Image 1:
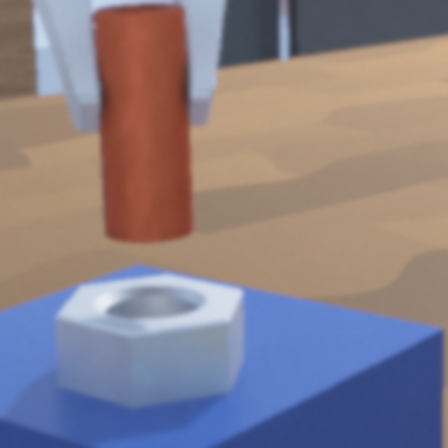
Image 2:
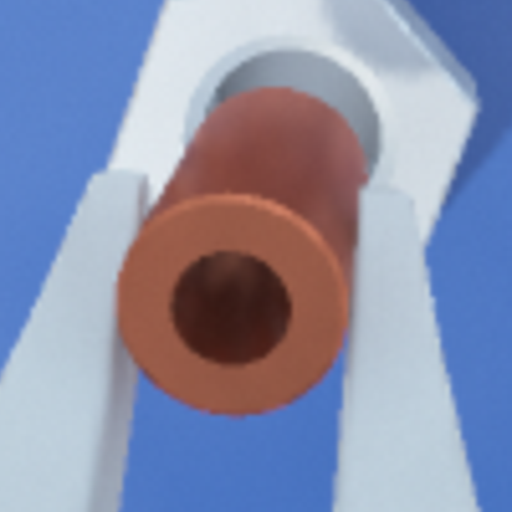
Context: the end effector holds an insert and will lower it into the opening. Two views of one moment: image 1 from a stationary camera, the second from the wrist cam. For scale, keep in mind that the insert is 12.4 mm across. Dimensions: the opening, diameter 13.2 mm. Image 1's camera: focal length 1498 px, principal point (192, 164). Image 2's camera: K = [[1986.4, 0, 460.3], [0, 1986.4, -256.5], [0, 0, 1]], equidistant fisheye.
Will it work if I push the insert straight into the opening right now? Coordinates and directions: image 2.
Yes. It's lined up and straight, so push it straight in.
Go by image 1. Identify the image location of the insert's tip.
(149, 231)
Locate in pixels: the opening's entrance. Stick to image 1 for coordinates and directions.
(150, 301)
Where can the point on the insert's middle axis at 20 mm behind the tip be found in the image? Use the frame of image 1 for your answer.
(142, 88)
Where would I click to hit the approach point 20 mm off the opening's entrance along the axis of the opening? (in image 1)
(145, 160)
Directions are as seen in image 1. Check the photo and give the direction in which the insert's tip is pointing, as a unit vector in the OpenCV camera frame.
[0.04, 0.98, 0.21]
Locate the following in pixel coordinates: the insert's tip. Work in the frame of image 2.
(275, 176)
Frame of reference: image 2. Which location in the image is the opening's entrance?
(290, 140)
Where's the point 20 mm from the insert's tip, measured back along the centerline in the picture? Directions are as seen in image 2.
(249, 254)
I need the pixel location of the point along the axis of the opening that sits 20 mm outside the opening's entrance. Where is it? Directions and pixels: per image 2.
(264, 207)
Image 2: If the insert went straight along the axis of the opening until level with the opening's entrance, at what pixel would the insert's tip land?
(287, 145)
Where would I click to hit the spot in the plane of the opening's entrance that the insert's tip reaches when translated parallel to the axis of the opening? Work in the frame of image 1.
(151, 300)
